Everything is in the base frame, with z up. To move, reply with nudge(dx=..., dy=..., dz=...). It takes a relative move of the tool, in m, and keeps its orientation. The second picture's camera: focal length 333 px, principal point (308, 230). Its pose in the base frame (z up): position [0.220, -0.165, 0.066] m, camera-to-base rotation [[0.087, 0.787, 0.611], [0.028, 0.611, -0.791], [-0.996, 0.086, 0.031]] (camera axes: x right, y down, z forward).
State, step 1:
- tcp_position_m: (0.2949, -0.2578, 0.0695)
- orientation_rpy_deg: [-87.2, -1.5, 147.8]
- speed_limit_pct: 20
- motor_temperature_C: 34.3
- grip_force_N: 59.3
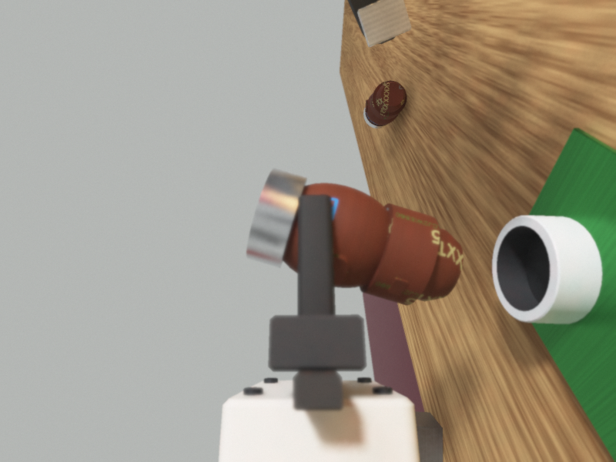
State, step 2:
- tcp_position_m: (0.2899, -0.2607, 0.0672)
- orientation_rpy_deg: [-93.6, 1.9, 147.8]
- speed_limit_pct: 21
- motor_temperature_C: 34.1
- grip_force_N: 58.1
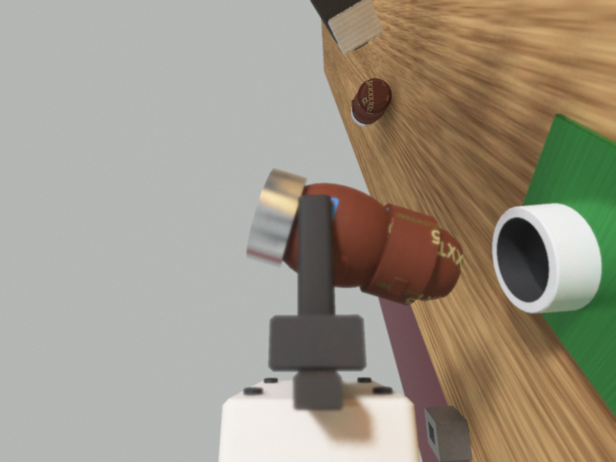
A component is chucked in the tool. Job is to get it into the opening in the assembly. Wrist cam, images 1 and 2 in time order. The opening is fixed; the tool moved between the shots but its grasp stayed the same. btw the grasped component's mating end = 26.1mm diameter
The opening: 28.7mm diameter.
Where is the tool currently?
(0.2899, -0.2607, 0.0672)
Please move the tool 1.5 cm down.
nudge(dx=0.0000, dy=0.0000, dz=-0.0150)
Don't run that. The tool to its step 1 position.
nudge(dx=0.0050, dy=0.0029, dz=0.0023)
